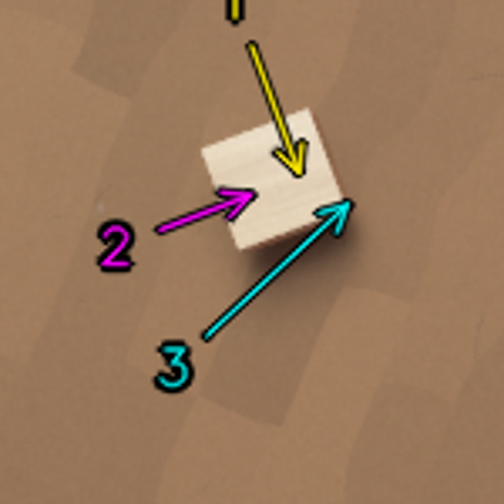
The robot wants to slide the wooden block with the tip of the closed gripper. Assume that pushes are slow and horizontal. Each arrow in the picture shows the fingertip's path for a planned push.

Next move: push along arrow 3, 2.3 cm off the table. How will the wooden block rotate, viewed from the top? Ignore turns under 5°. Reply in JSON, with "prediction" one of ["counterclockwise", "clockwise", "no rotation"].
{"prediction": "counterclockwise"}
